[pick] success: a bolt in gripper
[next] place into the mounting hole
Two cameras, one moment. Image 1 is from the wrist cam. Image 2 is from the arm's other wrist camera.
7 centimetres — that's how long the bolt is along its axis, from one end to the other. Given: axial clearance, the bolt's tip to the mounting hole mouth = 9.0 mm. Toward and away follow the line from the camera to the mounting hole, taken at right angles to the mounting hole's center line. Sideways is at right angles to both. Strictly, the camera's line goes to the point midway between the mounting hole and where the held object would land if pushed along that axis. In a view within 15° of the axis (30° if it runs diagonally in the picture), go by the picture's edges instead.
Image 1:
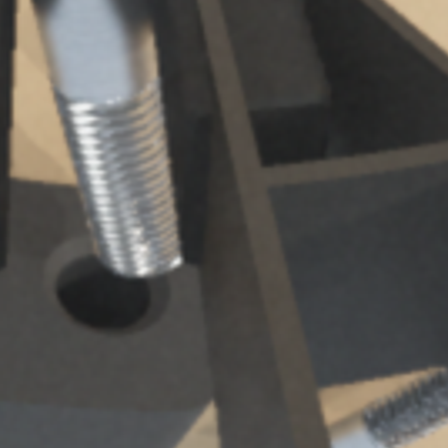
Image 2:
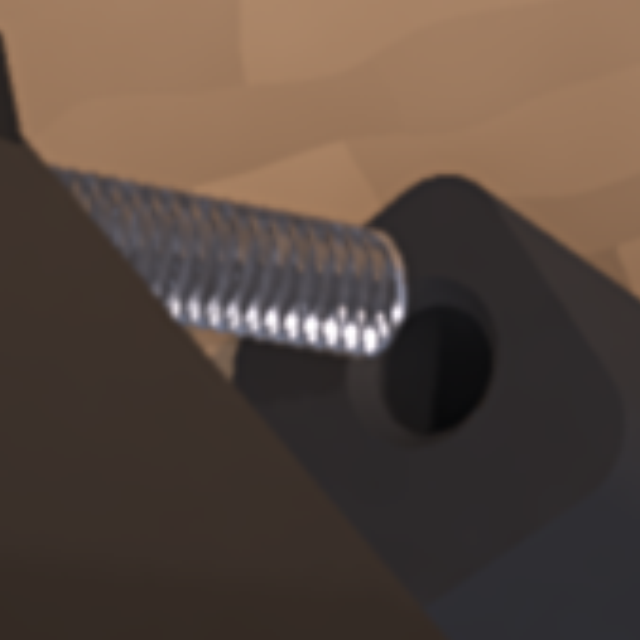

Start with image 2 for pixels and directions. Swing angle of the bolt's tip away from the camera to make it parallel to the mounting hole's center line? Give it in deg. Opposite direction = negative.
8

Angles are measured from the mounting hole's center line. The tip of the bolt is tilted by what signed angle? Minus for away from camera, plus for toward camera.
+8°

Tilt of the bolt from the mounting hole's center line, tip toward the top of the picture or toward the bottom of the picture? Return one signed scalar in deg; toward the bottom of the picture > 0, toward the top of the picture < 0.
-20

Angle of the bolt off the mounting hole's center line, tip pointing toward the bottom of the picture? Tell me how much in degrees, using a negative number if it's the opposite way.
-20

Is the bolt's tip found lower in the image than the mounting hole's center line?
no

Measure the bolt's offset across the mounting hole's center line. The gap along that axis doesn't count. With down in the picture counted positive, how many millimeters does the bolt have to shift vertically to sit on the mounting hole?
2.7 mm
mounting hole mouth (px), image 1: (107, 284)
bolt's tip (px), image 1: (143, 241)
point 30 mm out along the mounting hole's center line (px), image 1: (172, 148)
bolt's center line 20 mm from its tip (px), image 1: (124, 152)
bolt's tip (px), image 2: (369, 292)
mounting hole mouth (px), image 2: (418, 359)
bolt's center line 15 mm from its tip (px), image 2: (223, 265)
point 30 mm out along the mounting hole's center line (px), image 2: (194, 216)
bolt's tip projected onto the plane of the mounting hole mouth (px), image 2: (432, 333)
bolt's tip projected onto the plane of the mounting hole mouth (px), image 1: (125, 277)
